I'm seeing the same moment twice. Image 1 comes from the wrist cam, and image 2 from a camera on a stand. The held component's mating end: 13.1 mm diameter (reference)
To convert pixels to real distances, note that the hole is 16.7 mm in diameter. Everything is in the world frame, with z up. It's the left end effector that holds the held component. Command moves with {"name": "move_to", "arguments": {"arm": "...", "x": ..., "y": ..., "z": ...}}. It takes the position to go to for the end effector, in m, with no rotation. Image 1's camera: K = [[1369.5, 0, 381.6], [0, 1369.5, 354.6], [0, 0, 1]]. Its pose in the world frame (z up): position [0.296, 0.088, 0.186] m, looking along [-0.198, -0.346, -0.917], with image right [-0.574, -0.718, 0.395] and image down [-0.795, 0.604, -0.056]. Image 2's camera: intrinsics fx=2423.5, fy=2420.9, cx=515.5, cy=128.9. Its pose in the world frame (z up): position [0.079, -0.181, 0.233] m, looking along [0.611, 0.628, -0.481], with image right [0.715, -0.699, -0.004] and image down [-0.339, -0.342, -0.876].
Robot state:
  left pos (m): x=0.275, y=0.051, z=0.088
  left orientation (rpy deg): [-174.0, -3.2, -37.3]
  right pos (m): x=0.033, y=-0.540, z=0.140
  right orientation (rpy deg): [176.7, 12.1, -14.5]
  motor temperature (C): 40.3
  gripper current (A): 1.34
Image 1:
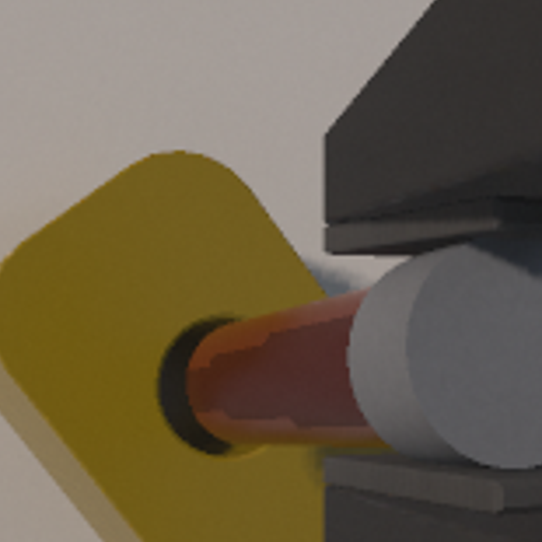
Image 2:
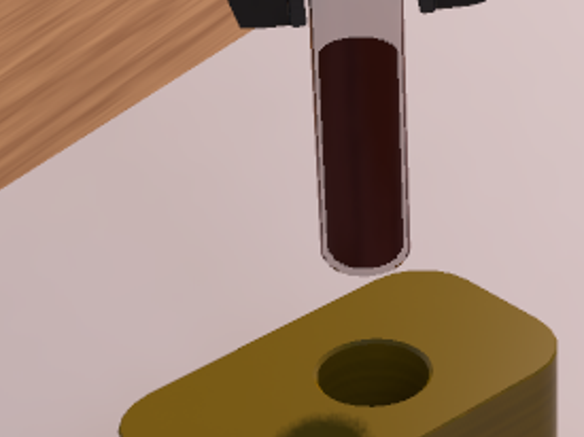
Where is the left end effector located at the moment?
x=0.275, y=0.051, z=0.088
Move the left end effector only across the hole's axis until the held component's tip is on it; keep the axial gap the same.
{"name": "move_to", "arguments": {"arm": "left", "x": 0.273, "y": 0.048, "z": 0.088}}
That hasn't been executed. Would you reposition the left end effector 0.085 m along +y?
{"name": "move_to", "arguments": {"arm": "left", "x": 0.275, "y": 0.136, "z": 0.088}}
